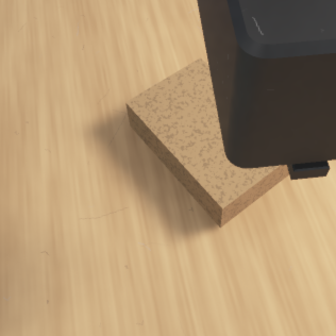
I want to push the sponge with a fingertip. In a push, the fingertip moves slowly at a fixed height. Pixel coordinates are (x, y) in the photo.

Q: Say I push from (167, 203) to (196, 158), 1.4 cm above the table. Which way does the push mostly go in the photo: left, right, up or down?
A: up

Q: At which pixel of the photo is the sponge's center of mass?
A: (209, 136)

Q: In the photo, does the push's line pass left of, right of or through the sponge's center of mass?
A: Through it

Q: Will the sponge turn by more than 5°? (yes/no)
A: no
